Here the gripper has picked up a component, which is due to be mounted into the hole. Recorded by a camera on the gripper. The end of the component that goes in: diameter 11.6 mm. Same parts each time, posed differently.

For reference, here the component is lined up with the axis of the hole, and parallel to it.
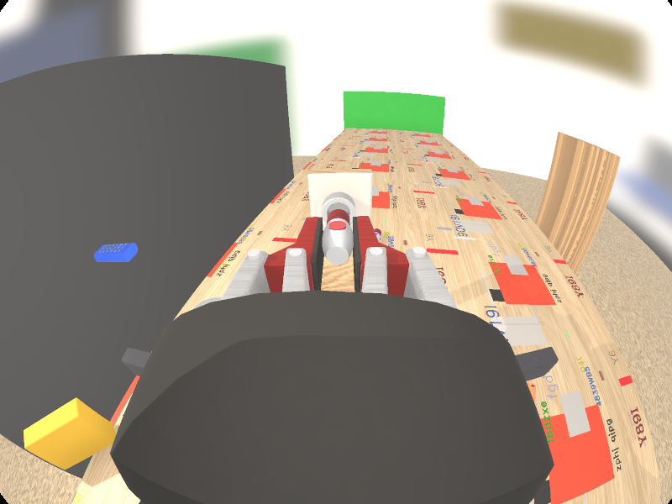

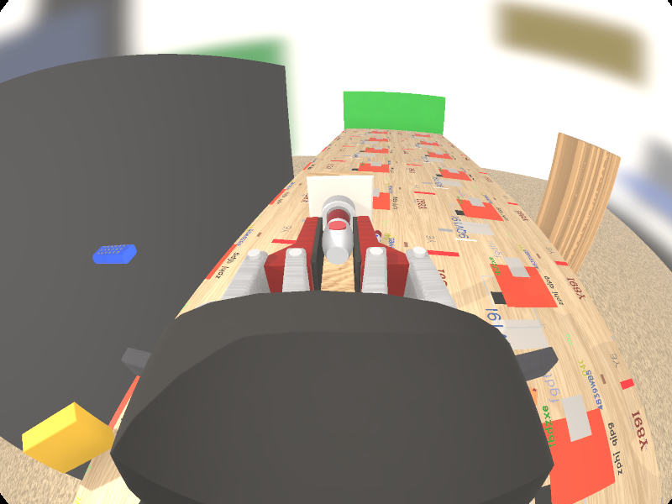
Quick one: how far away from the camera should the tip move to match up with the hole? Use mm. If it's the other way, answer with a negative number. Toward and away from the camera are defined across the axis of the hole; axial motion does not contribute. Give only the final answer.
0

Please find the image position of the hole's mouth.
(338, 217)

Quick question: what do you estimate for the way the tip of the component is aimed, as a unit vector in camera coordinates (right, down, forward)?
[0.02, -0.57, 0.82]

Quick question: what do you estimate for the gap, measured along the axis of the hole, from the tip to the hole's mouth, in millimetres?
2

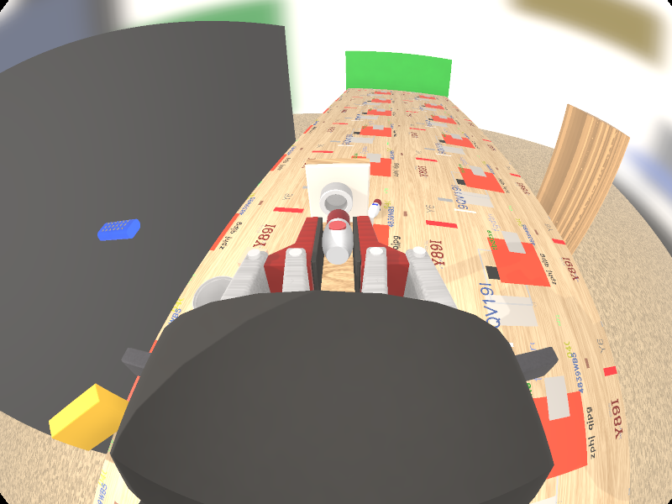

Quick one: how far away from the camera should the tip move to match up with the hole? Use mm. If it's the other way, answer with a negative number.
-1

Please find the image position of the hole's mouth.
(336, 204)

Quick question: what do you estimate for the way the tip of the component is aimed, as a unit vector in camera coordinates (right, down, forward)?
[0.02, -0.57, 0.82]

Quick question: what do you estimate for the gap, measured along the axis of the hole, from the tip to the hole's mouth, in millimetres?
11

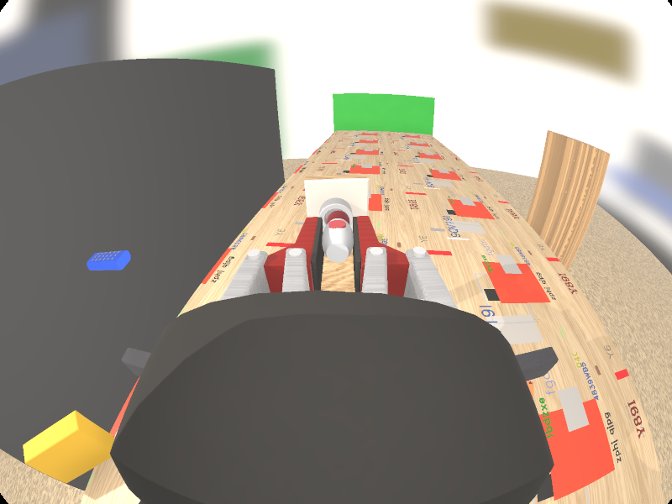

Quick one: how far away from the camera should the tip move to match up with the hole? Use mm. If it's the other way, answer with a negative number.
2

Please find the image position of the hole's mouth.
(335, 219)

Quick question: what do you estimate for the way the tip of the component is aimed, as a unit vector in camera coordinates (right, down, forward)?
[0.01, -0.52, 0.86]

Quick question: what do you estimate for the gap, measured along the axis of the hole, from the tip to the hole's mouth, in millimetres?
5

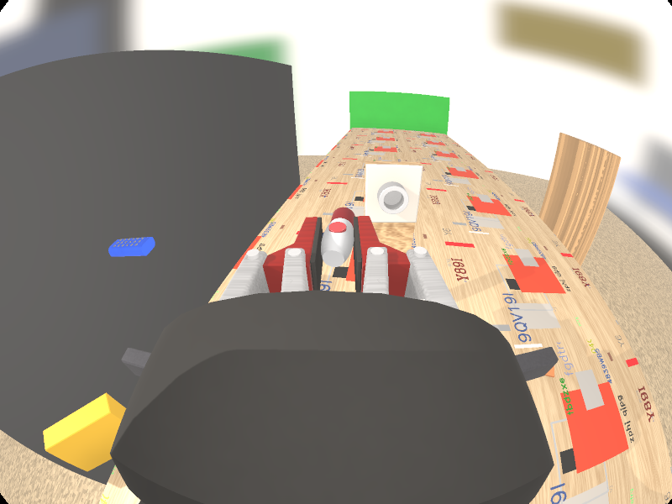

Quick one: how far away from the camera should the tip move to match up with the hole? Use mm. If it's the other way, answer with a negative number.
8

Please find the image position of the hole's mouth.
(394, 200)

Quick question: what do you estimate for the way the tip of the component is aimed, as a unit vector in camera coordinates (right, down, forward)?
[0.15, -0.65, 0.75]

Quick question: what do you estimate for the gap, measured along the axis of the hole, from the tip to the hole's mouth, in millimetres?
22

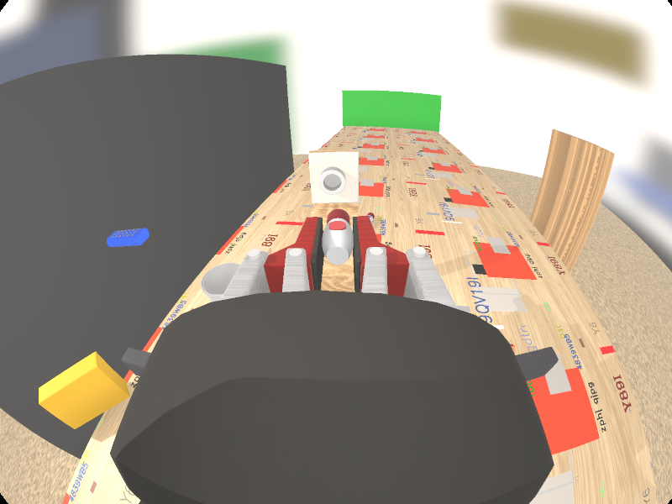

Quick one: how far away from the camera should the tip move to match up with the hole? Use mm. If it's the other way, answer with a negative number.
-1

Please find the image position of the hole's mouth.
(332, 182)

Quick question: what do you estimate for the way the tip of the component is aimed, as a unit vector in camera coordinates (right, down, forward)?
[0.01, -0.58, 0.81]

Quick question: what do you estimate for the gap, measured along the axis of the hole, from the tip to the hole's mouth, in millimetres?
51

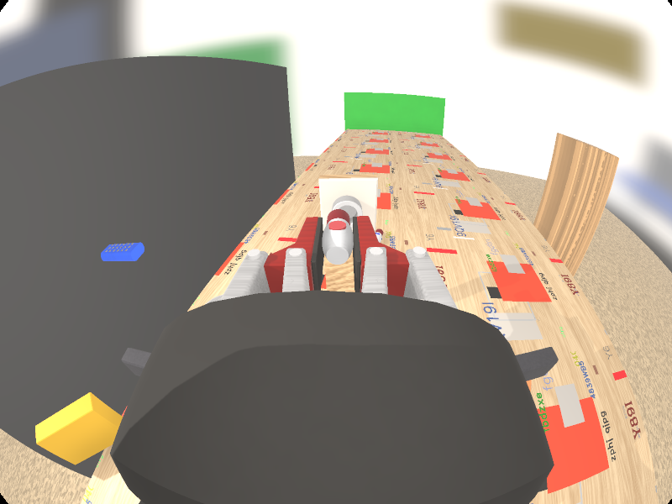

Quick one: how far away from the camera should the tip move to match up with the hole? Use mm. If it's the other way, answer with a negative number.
7

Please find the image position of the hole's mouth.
(347, 215)

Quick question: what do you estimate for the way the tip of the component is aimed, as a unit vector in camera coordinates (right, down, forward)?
[0.02, -0.57, 0.82]

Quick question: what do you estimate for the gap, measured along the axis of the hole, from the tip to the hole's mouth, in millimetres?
17

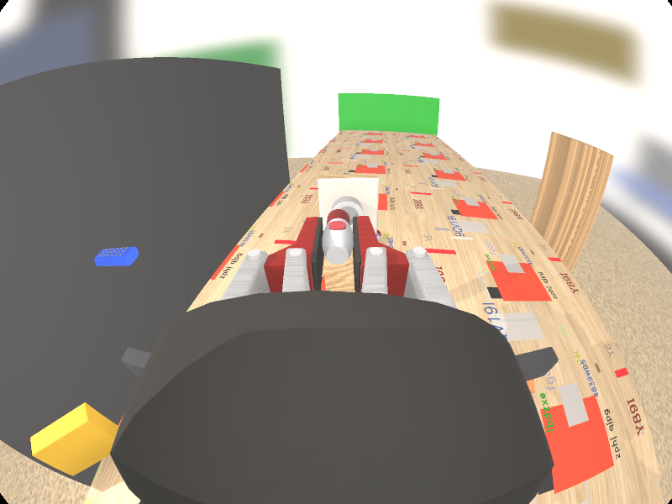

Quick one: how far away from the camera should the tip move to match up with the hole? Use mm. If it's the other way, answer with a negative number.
5

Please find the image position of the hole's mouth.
(347, 216)

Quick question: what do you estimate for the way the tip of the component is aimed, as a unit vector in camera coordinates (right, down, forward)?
[0.02, -0.57, 0.82]

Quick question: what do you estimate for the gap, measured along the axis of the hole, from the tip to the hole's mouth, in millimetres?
12
